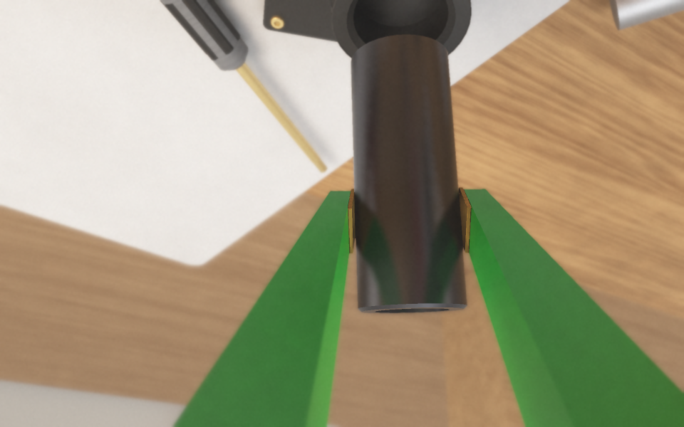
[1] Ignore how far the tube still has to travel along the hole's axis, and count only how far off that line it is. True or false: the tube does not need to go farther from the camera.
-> True

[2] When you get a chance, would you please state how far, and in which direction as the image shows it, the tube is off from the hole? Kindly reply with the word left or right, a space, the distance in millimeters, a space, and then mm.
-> left 0.8 mm

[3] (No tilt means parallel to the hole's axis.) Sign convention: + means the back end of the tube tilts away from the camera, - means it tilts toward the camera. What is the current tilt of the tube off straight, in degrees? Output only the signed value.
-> +17.9
